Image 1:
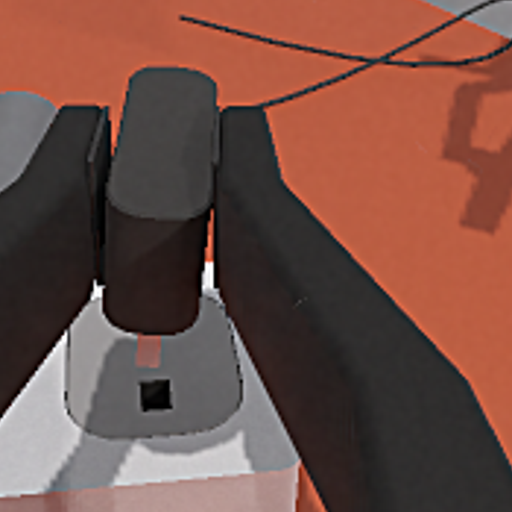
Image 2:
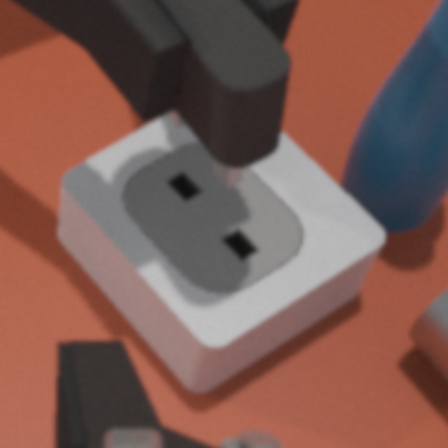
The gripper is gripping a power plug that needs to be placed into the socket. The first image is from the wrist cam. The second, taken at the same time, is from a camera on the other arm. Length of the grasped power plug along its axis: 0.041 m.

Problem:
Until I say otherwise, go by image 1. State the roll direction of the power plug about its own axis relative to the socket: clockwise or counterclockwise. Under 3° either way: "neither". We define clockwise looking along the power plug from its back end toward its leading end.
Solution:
Clockwise
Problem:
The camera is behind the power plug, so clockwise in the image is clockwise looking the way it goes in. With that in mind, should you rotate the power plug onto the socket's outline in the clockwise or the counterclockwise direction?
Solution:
Rotate it in the counterclockwise direction.
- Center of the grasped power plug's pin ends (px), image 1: [153, 312]
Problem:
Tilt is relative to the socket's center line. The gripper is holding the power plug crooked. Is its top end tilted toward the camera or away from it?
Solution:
toward
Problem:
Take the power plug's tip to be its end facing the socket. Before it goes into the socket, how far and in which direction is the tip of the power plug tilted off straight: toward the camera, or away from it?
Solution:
5° away from the camera
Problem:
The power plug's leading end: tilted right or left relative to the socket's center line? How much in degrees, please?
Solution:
4° left
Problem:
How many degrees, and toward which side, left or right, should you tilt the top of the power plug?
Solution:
4 degrees, left
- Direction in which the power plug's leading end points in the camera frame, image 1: [-0.12, 0.81, 0.57]
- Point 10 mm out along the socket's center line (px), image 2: [218, 190]
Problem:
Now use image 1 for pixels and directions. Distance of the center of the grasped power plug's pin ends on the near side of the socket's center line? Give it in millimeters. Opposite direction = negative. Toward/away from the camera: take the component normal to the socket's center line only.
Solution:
+8.1
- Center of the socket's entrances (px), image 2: [212, 215]
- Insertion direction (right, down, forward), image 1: [-0.04, 0.86, 0.51]
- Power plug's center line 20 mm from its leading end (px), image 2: [206, 87]
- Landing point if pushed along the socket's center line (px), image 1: [154, 384]
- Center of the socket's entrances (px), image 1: [152, 356]
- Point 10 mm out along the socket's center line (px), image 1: [151, 319]
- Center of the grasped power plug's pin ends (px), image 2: [202, 147]
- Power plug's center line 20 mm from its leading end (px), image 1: [159, 230]
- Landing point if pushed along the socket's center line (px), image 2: [191, 193]
